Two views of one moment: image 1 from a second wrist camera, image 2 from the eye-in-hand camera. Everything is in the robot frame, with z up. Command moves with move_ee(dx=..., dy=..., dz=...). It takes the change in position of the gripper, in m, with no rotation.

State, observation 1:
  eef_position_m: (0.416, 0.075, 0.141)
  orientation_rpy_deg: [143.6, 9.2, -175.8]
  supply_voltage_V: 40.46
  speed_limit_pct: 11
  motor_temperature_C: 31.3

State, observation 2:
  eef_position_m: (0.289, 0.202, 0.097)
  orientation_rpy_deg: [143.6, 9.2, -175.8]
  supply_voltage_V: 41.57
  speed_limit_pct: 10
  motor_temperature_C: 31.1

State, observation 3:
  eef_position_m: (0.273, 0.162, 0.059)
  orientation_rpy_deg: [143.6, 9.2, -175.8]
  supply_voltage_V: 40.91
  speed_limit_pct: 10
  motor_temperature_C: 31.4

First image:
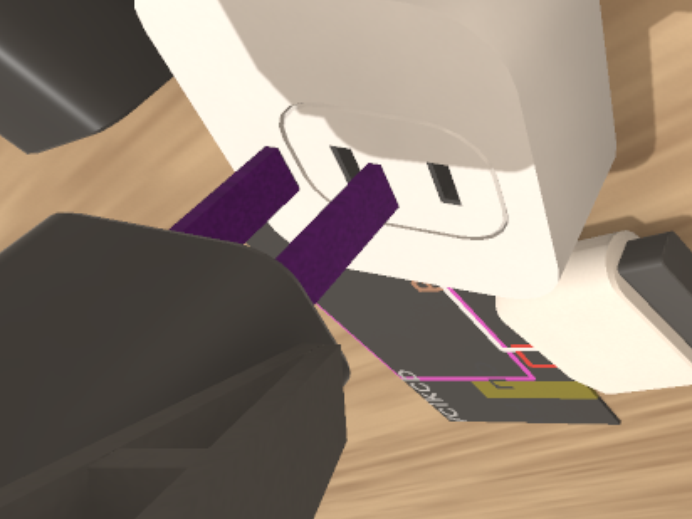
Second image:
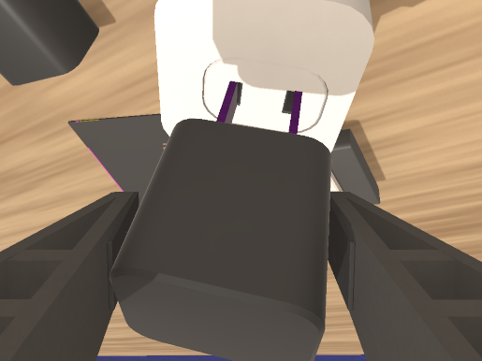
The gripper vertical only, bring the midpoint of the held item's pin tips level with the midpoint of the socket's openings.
move_ee(dx=0.000, dy=0.000, dz=-0.008)

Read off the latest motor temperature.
31.4 C
